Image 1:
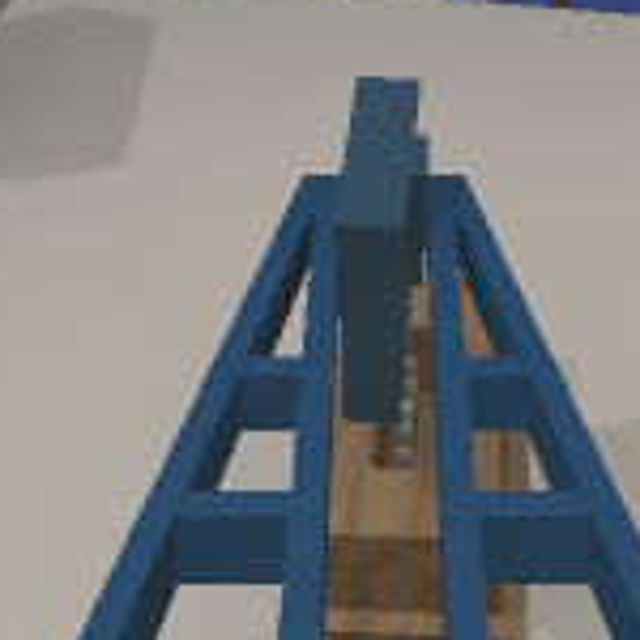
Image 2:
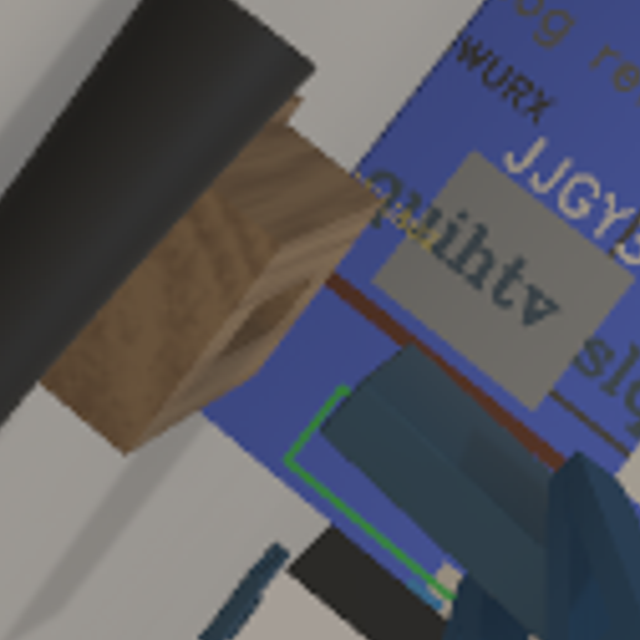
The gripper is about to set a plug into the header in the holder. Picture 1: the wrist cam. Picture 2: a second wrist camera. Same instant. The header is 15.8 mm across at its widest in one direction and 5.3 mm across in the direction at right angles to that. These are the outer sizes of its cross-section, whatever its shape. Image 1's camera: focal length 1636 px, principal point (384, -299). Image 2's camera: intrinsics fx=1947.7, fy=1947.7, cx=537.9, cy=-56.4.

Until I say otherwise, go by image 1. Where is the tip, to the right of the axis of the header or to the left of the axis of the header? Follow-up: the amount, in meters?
0.0021 m left
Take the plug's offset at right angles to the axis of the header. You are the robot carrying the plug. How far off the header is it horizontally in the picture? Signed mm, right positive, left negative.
-2.1 mm
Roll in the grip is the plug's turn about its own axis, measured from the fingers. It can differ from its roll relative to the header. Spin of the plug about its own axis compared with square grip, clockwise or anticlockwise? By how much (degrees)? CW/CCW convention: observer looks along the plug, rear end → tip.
6° clockwise
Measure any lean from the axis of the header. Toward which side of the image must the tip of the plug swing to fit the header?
Right
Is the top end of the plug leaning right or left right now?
Right
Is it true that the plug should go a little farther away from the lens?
Yes
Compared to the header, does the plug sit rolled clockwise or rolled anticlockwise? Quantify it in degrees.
0°
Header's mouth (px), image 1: (406, 394)
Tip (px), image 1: (379, 350)
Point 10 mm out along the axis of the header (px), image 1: (399, 320)
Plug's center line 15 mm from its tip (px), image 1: (379, 230)
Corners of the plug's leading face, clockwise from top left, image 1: (360, 280), (413, 284), (399, 427), (341, 423)
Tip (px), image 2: (365, 383)
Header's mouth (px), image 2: (267, 317)
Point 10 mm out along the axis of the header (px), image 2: (371, 402)
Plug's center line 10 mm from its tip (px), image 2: (468, 478)
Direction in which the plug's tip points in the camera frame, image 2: [-0.74, -0.66, 0.13]
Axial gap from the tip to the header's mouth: 0.0091 m
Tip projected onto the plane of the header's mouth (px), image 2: (270, 304)
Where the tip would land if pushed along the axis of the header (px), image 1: (386, 417)
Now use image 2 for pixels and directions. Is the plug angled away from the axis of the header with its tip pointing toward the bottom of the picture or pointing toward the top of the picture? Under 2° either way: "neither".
Up
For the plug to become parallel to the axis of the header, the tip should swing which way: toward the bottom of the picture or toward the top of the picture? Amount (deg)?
4° down
